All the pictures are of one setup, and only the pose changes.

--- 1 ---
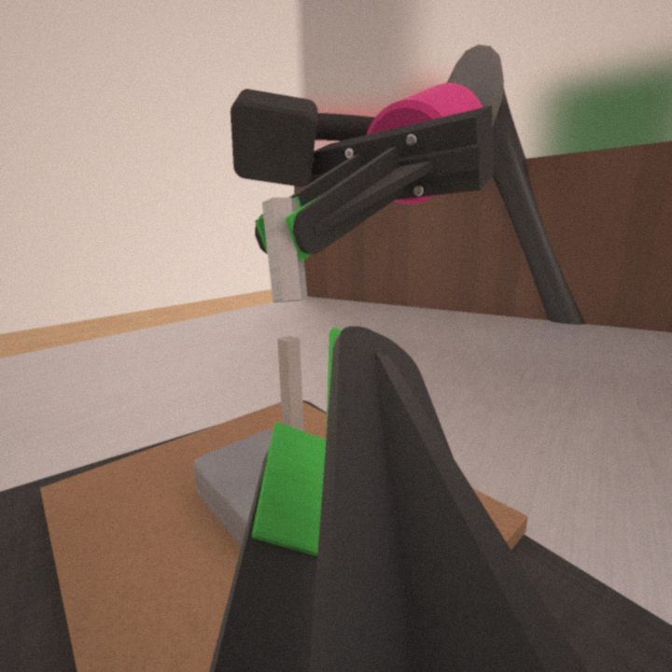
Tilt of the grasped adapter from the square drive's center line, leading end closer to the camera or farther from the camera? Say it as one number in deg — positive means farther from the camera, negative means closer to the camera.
-10
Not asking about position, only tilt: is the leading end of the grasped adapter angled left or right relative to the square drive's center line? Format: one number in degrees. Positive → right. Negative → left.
3
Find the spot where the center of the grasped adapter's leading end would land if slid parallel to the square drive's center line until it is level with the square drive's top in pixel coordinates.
(292, 339)
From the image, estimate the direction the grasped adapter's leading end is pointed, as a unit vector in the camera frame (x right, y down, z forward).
[0.09, 0.99, 0.10]
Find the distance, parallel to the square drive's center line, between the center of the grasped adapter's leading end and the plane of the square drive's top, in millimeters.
14.3 mm

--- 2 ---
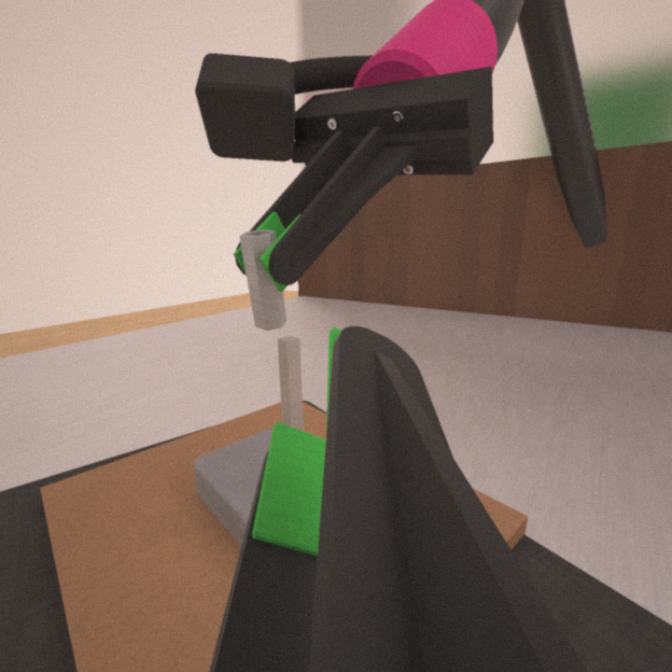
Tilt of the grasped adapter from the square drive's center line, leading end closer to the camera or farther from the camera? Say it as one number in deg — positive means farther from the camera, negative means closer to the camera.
12
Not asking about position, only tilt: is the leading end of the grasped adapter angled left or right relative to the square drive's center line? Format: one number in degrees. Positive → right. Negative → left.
4
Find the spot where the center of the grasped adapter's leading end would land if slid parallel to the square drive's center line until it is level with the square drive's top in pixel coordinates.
(271, 333)
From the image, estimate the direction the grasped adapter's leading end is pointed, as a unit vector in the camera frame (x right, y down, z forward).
[0.06, 0.88, 0.46]
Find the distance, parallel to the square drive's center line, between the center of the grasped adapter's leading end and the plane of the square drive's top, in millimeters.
3.9 mm

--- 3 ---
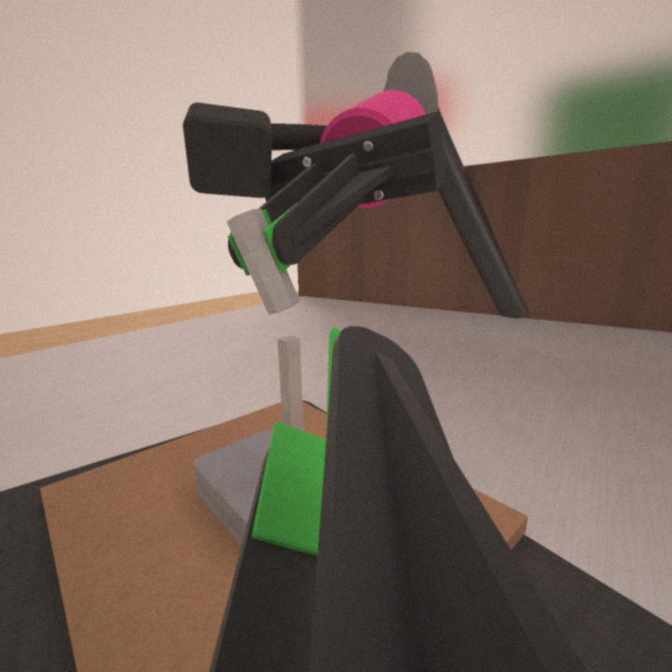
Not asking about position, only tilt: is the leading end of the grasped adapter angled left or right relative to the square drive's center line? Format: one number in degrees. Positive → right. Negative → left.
21
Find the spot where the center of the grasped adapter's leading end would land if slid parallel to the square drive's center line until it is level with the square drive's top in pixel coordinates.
(286, 337)
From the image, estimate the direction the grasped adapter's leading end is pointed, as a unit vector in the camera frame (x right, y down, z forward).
[0.37, 0.90, 0.25]
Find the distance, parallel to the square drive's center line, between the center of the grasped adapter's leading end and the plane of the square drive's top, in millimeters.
11.5 mm

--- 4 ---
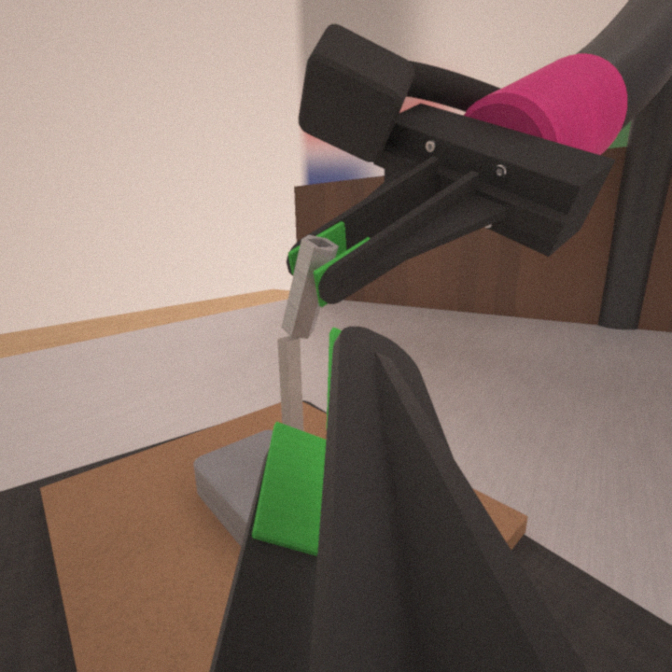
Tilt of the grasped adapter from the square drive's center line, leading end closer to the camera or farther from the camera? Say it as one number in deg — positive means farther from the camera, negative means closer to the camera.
20
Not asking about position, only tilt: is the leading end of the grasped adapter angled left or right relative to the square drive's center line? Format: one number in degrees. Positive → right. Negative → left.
-14
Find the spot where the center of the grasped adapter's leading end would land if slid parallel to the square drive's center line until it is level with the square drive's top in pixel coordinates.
(297, 336)
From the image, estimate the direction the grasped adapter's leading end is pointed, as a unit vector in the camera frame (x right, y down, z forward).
[-0.27, 0.81, 0.52]
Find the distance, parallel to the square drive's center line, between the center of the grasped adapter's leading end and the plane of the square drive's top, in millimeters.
2.6 mm

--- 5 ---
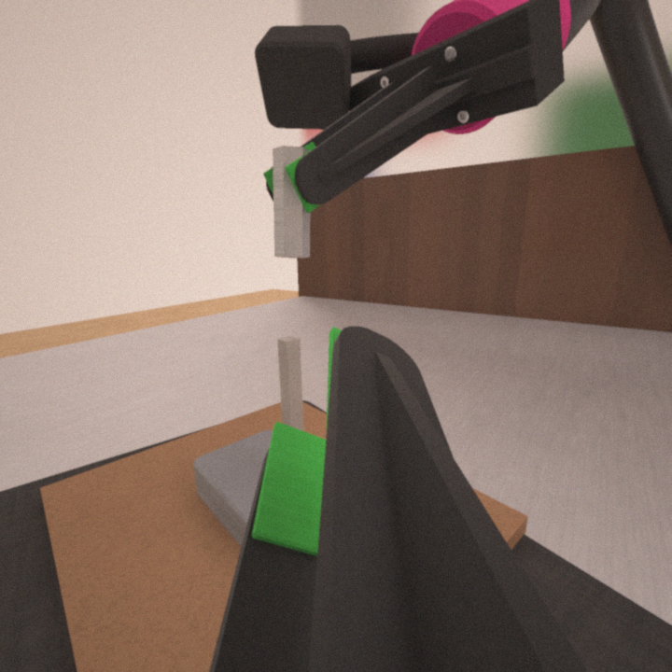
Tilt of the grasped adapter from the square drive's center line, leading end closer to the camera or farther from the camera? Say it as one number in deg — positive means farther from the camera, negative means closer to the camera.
0
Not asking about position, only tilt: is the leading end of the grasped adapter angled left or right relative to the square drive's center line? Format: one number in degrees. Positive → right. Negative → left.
-2
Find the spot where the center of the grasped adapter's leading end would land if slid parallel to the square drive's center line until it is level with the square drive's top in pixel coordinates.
(295, 336)
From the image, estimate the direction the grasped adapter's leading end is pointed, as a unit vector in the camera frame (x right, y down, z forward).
[-0.03, 0.97, 0.26]
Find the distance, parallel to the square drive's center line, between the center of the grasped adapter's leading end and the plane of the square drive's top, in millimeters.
30.1 mm

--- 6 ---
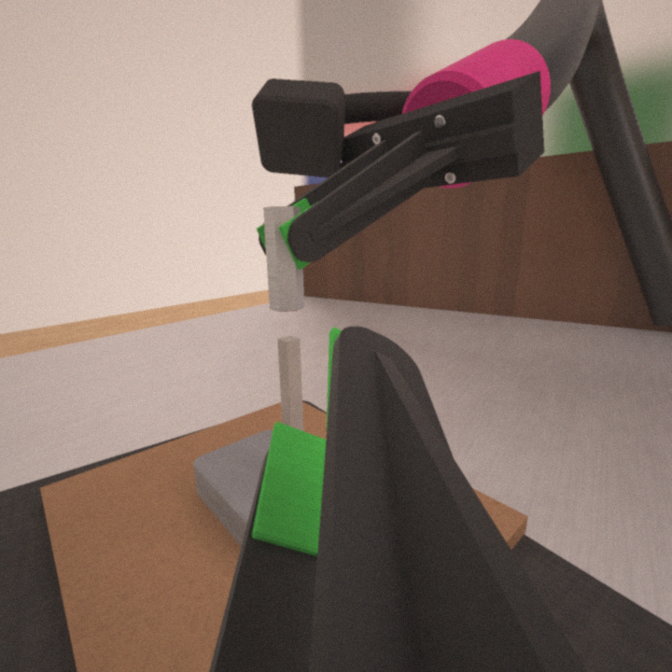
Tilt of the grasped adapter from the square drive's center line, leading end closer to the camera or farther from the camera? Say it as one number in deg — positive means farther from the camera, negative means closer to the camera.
0
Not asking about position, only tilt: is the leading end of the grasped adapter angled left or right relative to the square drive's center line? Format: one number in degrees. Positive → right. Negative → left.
0
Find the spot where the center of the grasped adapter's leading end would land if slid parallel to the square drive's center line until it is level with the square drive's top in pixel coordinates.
(288, 338)
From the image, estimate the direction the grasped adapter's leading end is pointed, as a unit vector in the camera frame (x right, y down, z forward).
[0.01, 0.97, 0.26]
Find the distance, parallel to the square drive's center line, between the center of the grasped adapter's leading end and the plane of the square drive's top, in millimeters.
11.5 mm

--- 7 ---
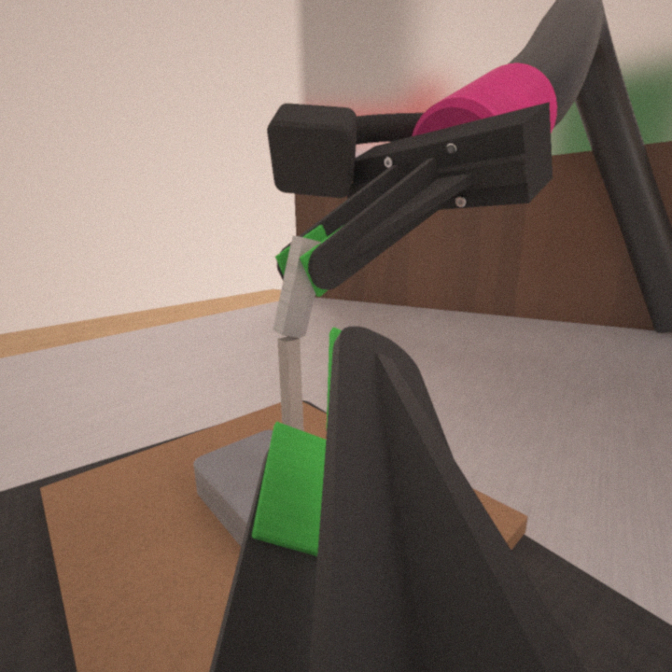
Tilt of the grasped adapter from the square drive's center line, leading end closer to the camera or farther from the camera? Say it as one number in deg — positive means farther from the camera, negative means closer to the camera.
0
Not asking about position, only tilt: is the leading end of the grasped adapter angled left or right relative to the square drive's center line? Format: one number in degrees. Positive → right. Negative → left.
-15
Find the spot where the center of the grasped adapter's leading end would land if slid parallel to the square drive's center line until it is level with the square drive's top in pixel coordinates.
(289, 337)
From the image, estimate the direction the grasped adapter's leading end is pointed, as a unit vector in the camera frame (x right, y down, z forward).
[-0.24, 0.95, 0.21]
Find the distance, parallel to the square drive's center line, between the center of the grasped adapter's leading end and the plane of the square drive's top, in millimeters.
1.7 mm

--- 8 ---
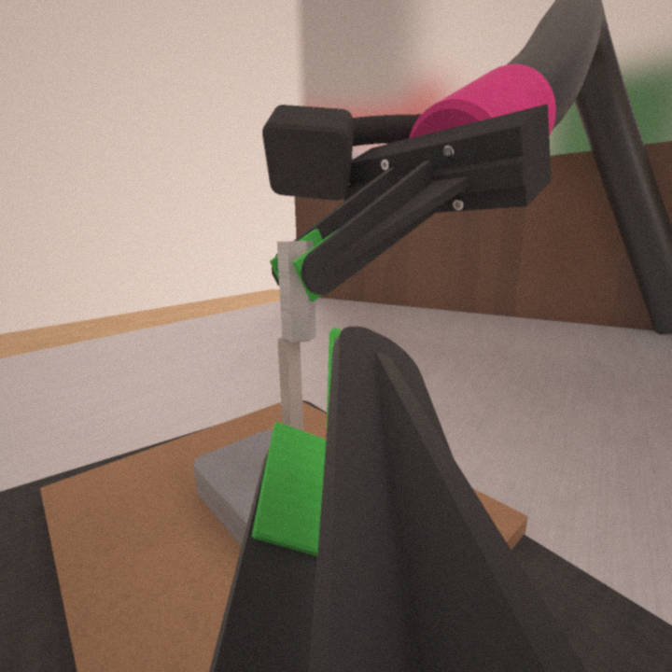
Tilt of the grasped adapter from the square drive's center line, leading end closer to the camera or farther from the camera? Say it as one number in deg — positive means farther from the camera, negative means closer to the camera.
0
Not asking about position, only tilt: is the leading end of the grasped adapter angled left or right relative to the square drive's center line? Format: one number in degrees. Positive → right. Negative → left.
0
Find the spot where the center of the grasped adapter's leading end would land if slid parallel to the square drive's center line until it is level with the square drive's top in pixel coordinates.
(299, 338)
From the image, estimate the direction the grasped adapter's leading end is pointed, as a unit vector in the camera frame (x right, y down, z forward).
[0.01, 0.97, 0.26]
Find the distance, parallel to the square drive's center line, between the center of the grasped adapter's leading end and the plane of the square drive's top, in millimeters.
0.2 mm
